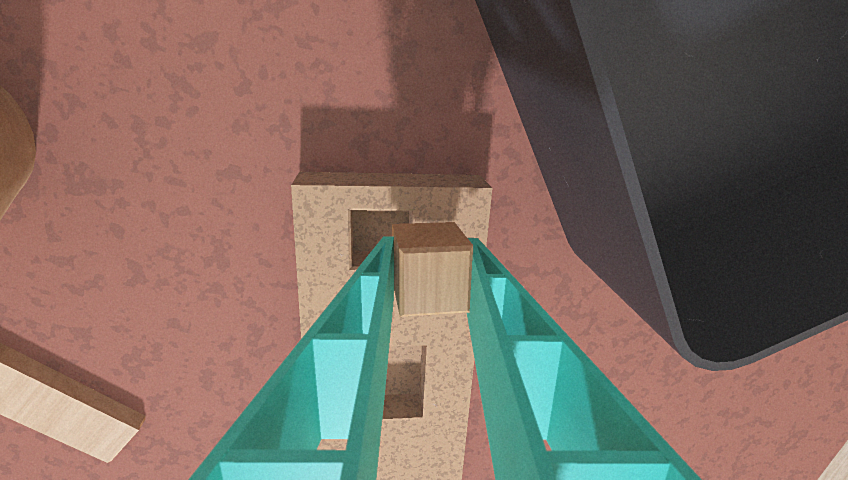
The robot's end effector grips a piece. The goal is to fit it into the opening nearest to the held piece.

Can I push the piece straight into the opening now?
No. Swing the piece's back end 2.8 degrees to the left and 4.1 degrees further from the camera, pivoting on its leading end. Move the piece 11.0 mm to the left and 1.5 mm nearer to the camera. Then slide it straight in.
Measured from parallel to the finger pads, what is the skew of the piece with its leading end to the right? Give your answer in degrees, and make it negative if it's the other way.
-8.0
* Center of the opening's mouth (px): [381, 239]
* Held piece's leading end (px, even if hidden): [422, 251]
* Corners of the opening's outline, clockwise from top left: [350, 210], [413, 211], [410, 267], [351, 267]
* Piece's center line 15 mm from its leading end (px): [431, 271]
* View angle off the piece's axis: 21.3 degrees
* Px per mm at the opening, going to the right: 3.4
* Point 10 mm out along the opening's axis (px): [382, 253]
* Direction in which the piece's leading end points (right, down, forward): [-0.16, -0.29, 0.94]
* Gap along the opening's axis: 9.6 mm
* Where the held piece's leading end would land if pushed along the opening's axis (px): [419, 238]
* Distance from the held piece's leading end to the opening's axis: 11.1 mm
